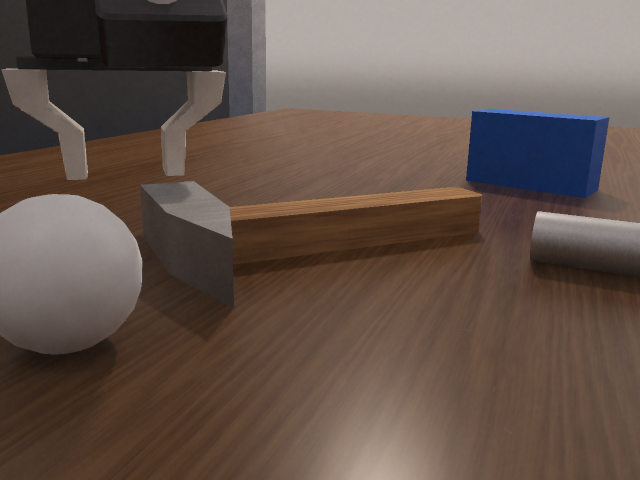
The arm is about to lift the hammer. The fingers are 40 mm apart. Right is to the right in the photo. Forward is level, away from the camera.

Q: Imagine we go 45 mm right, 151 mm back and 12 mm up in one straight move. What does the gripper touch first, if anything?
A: The ball
